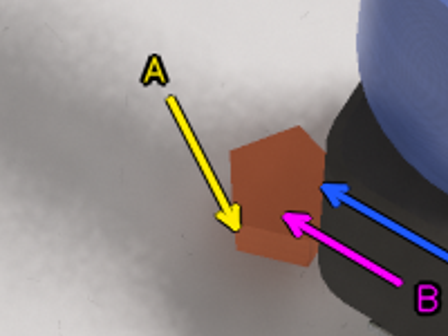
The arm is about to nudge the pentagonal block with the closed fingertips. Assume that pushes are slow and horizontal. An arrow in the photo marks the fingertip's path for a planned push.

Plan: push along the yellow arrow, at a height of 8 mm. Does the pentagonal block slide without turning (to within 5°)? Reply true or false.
false
